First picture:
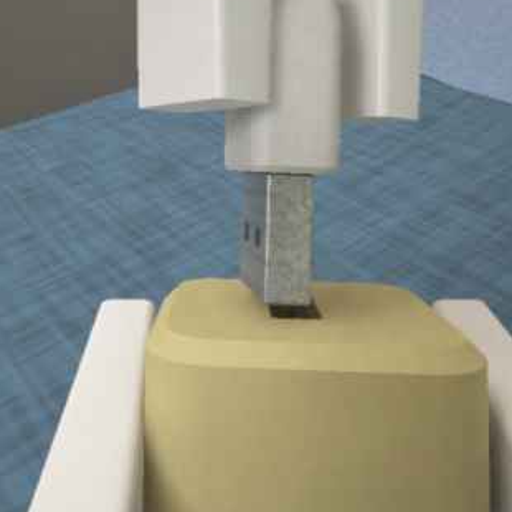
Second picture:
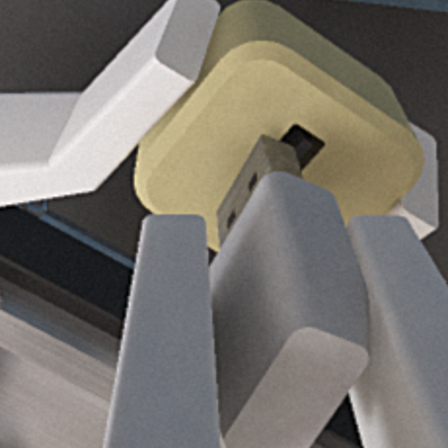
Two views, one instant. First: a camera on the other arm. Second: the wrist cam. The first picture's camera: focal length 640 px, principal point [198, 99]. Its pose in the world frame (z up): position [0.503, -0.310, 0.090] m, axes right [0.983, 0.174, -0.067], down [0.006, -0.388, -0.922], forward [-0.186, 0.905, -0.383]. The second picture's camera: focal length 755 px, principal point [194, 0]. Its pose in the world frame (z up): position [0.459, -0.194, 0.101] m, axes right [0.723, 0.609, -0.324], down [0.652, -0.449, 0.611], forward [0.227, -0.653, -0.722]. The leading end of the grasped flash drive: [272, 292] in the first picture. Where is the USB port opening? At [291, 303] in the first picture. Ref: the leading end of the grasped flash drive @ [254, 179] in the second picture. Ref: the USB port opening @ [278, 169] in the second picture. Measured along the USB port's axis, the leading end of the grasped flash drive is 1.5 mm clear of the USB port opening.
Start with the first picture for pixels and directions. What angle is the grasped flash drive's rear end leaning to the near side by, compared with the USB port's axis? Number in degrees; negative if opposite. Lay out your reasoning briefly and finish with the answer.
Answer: If it were straight, the grasped flash drive would be seen about 78° from end-on
It's seen about 80° from end-on
Its rear end leans 80 - 78 = 2° to the far side, so its tip points to the near side
Answer: -2
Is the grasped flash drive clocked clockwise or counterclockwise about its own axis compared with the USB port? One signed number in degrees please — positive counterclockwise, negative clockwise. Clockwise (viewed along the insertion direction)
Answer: 10
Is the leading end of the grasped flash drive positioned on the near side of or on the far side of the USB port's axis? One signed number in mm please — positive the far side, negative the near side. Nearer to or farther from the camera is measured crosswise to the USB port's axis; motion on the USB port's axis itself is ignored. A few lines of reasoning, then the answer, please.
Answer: The first picture: tip at [272, 292], USB port at [291, 303]
The second picture: tip at [254, 179], USB port at [278, 169]
Let g be the gap along the axis, d the offset away from the first picture's camera, and s the offset to the right in the first picture
s ≈ -1.9 mm
In the first picture it looks 0.9 mm out along the axis: 0.97 g + 0.23 d = 0.9
In the second picture it looks -3.1 mm across the axis (right is positive): 0.78 d + 0.63 s = -3.1
Solving: g = 1.5 mm, d = -2.4 mm
Answer: -2.4
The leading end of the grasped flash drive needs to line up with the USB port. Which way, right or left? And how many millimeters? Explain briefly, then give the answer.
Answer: Tip at [272, 292], USB port at [291, 303]
Gap along the axis ≈ 1.5 mm
Pushed straight in, it lands at [272, 307]
Its miss has a component of 19.1 px left
Scale that way ≈ 9.93 px/mm
Offset = 19.1 / 9.93 = 1.9 mm
Answer: Right, 1.9 mm
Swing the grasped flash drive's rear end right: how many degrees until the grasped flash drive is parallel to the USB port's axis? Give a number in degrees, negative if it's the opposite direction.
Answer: -1
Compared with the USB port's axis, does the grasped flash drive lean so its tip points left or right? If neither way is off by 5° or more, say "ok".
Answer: ok
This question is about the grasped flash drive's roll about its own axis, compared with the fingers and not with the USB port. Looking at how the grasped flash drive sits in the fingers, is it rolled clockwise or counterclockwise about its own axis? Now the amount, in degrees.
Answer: Clockwise, 25°
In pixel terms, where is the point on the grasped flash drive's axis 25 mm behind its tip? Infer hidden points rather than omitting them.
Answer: [279, 46]
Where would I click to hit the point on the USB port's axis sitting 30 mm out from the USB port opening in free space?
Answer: [293, 16]
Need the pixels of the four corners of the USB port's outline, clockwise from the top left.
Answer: [264, 289], [307, 290], [323, 319], [271, 318]
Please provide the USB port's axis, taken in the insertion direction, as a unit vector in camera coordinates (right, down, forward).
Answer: [-0.02, 1.00, -0.07]
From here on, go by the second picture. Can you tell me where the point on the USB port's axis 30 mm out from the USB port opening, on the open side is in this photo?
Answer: [312, 366]
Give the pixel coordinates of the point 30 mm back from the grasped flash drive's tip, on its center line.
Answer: [291, 381]
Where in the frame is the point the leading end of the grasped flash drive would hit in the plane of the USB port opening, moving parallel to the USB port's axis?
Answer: [253, 172]
